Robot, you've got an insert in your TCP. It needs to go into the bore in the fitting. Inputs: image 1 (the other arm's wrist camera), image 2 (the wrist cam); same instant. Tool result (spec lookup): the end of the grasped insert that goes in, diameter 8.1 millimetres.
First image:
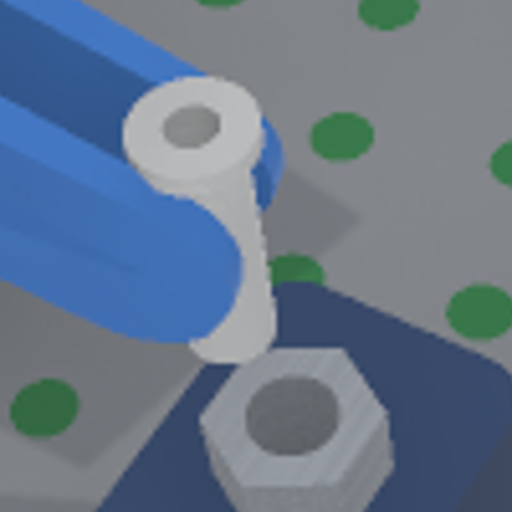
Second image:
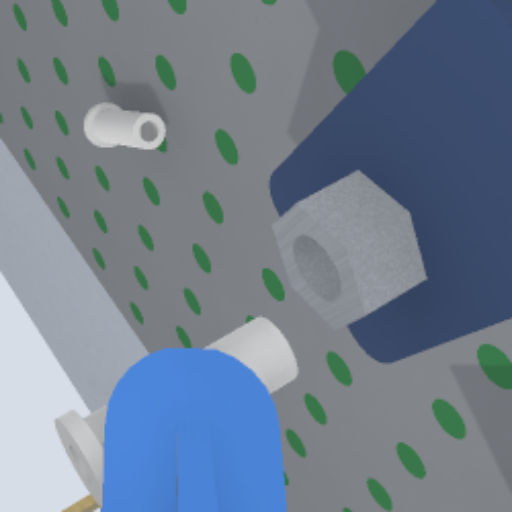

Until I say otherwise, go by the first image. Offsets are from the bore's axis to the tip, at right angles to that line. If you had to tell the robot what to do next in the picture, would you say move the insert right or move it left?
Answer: I'd say move it right.

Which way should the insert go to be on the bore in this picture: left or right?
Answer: right

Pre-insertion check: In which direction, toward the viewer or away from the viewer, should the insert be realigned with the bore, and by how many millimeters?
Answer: Toward the viewer, 4.2 mm

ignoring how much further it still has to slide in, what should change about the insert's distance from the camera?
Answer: make it closer
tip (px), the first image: [231, 327]
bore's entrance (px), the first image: [292, 415]
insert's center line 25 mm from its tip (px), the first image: [193, 135]
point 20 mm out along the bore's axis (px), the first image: [266, 282]
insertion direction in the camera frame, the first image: [0.00, 0.57, 0.82]
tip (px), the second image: [275, 348]
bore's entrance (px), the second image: [316, 268]
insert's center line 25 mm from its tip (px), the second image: [88, 459]
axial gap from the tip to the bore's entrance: 9.4 mm
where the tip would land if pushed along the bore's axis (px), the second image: [339, 310]
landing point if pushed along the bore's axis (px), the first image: [245, 387]

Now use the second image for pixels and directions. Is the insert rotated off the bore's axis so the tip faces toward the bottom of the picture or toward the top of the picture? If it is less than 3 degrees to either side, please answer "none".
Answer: none

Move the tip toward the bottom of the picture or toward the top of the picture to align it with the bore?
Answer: up
